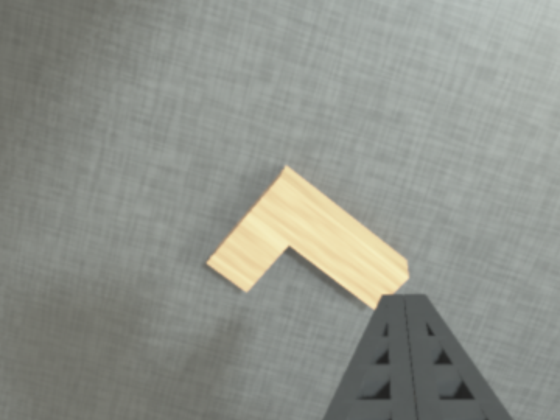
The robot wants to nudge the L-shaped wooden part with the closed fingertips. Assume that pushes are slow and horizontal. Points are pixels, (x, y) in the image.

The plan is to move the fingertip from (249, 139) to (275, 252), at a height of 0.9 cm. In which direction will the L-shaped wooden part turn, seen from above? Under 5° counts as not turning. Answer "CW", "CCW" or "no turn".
CCW
